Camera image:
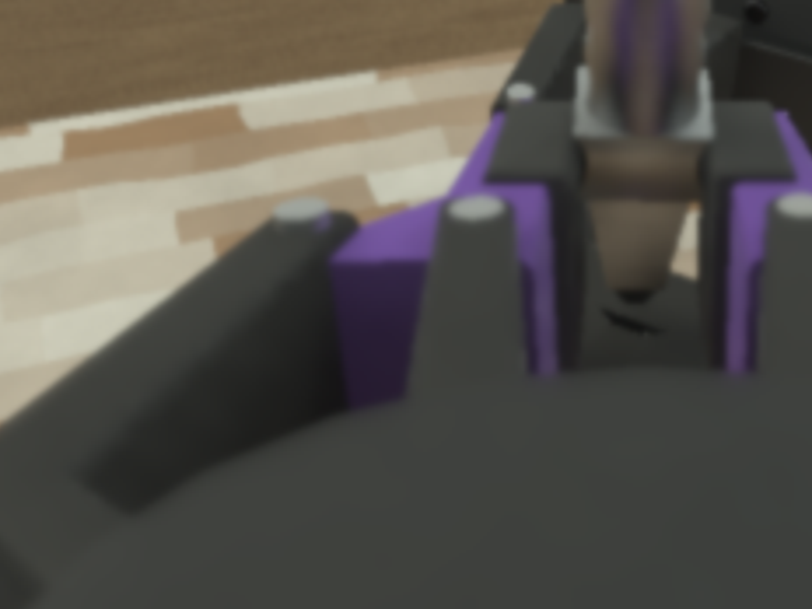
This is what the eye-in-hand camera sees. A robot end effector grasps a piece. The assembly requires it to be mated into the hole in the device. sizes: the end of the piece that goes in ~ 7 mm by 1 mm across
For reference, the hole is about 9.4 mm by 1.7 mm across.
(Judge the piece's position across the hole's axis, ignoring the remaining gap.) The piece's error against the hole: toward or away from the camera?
Away

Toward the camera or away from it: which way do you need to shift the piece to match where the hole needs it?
Toward

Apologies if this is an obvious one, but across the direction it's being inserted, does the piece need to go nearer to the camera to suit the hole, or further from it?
nearer

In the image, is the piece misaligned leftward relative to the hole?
No

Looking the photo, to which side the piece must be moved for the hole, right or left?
Left

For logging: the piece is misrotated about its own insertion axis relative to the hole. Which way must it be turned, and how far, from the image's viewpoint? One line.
clockwise 25 degrees

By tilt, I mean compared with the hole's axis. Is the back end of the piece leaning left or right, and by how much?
Right, 2°

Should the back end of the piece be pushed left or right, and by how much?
Left, 2°

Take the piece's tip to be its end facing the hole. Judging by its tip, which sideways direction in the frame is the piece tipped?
Left

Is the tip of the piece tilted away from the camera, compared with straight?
No

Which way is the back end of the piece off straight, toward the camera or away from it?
Away from the camera, by 4°.
